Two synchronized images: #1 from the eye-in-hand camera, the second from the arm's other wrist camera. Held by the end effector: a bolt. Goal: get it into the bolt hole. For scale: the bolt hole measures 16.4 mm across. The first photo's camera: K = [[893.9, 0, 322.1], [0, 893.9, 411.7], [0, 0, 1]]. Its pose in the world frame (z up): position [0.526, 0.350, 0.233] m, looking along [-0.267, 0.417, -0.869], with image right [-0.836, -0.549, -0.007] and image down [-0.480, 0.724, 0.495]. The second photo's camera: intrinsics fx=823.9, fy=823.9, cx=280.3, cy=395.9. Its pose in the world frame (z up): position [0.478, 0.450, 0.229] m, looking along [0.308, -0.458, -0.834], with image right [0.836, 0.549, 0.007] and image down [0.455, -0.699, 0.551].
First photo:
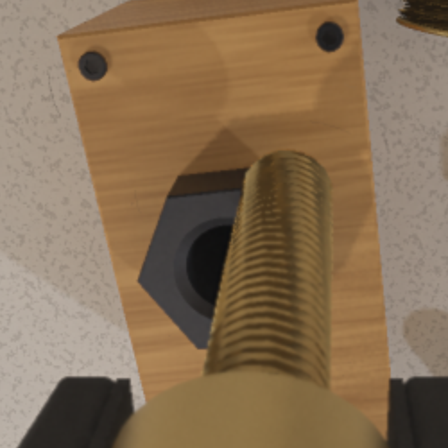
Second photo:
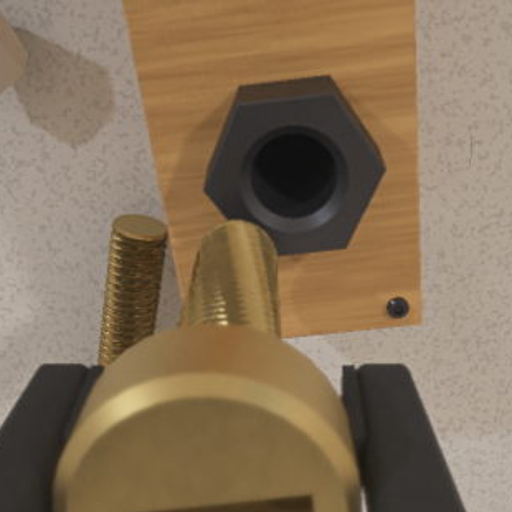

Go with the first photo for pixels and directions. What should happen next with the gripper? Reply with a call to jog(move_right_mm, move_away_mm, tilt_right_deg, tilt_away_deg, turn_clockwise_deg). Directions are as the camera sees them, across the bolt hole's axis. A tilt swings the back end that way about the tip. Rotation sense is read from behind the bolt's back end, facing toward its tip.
jog(-7.0, 17.4, -1, -8, 0)
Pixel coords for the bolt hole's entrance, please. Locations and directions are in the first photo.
(229, 272)
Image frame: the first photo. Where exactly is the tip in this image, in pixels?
(287, 191)
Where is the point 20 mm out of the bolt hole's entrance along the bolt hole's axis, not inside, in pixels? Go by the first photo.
(217, 316)
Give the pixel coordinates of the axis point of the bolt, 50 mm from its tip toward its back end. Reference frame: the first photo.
(269, 351)
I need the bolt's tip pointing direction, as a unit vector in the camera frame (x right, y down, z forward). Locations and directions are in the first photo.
[0.02, -0.61, 0.79]
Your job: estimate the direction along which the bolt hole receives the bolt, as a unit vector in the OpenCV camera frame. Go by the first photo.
[0.01, -0.50, 0.87]
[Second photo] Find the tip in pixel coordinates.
(237, 258)
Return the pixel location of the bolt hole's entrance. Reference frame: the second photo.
(294, 180)
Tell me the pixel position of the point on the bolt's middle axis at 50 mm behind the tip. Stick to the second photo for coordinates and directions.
(226, 358)
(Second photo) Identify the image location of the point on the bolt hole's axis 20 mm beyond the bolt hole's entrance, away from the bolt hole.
(296, 220)
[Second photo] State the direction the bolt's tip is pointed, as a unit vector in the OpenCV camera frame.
[-0.02, -0.43, 0.90]
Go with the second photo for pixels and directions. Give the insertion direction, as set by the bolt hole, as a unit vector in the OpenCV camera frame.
[-0.01, -0.55, 0.83]
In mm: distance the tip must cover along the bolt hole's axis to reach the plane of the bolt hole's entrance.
1.1 mm
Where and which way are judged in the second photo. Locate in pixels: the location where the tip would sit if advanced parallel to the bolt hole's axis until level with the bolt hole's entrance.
(237, 256)
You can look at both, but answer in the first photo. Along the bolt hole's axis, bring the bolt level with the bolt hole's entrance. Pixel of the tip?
(288, 189)
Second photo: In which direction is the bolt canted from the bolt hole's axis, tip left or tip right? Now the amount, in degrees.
0°
